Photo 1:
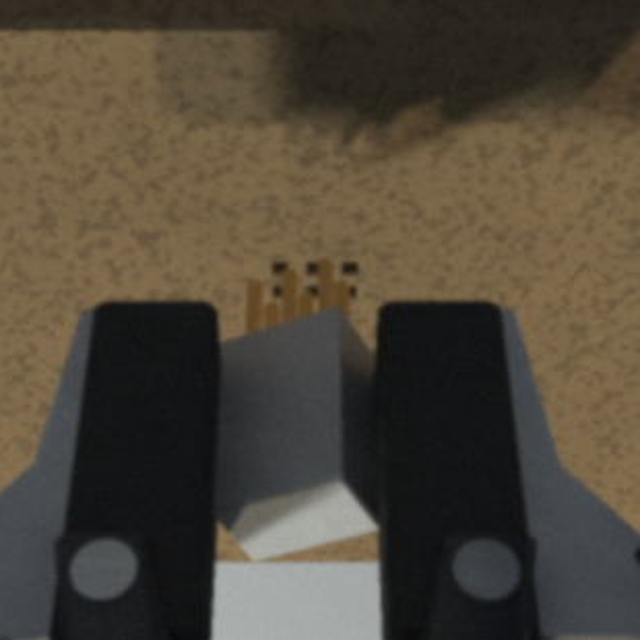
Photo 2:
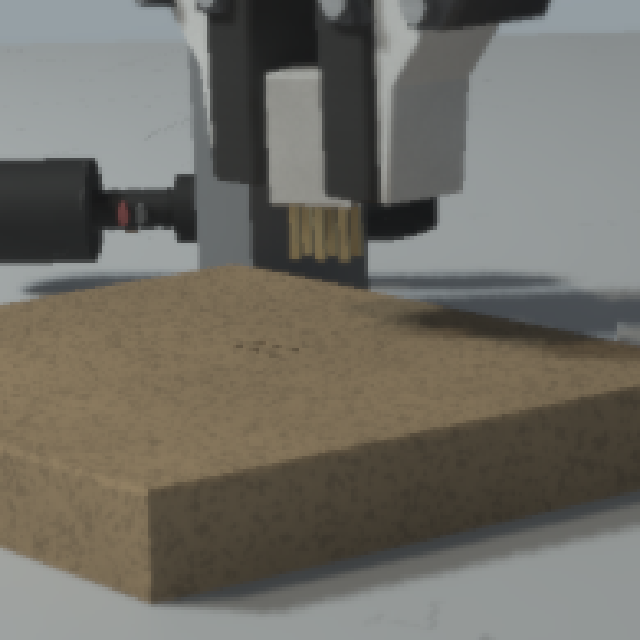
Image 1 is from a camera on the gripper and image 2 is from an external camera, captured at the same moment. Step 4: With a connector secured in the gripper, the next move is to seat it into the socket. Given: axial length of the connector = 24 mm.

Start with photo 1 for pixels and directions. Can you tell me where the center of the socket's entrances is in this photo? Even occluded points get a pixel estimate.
(315, 280)

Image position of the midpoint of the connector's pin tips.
(298, 284)

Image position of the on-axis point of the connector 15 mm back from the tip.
(297, 421)

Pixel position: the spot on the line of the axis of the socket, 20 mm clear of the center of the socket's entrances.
(316, 448)

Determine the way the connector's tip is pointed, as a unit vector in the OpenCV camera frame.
[0.00, -0.67, 0.75]

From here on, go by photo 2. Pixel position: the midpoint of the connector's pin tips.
(327, 256)

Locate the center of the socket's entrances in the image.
(269, 347)

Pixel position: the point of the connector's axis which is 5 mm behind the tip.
(325, 219)

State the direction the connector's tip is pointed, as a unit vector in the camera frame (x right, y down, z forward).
[0.07, 0.99, 0.15]

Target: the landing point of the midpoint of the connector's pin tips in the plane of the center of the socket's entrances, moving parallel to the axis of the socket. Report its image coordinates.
(330, 332)

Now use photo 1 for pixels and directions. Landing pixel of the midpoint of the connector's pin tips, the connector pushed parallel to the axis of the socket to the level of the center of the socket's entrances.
(298, 203)

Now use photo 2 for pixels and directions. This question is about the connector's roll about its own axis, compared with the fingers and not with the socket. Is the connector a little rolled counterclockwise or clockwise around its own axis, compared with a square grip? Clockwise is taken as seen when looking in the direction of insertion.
counterclockwise

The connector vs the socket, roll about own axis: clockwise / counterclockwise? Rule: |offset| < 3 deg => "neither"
counterclockwise

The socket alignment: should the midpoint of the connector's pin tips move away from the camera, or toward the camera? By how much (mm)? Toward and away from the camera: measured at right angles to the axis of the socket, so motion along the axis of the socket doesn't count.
8.2 mm toward

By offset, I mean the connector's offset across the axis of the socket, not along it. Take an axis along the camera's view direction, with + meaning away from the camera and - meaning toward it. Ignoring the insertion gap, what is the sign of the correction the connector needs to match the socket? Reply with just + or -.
-
